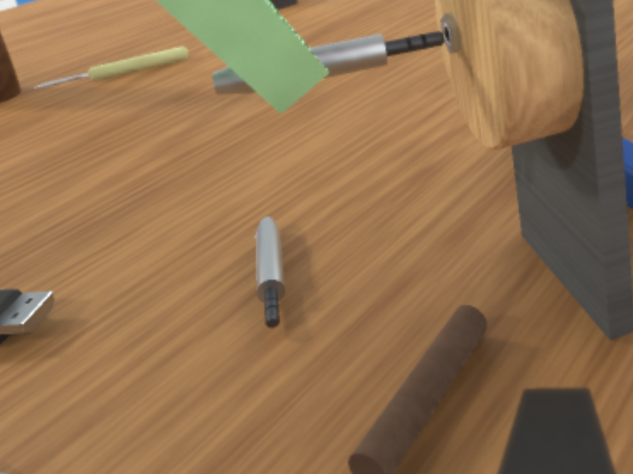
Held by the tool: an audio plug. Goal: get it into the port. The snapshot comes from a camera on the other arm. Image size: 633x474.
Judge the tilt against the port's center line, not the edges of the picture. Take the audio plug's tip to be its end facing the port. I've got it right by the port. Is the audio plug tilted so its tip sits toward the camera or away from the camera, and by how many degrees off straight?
Tip toward the camera, 4°

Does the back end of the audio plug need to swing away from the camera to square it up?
No

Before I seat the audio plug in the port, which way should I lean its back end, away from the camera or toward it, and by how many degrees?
Toward the camera, by 4 degrees.
